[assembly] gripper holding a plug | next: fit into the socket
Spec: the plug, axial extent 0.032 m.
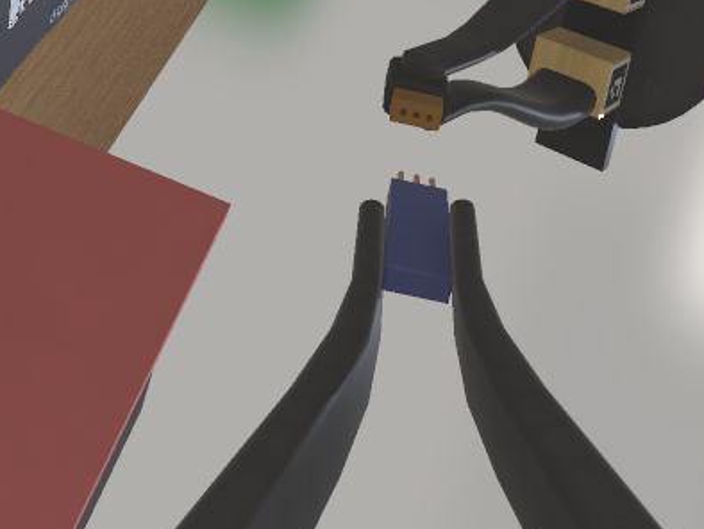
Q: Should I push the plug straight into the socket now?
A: Yes. It's lined up and straight, so slide it straight in.
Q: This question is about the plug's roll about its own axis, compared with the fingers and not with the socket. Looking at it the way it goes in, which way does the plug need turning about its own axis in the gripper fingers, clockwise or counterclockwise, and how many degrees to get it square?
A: 13° counterclockwise
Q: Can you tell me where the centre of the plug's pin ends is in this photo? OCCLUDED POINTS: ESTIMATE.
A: (416, 177)
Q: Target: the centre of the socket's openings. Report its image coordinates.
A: (416, 115)
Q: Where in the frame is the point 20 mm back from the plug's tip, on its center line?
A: (417, 238)
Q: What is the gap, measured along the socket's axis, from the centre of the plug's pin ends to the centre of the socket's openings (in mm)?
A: 28
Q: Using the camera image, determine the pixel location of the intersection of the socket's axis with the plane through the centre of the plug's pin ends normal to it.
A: (416, 177)
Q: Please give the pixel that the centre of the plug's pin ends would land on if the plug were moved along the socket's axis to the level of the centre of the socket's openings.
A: (416, 115)
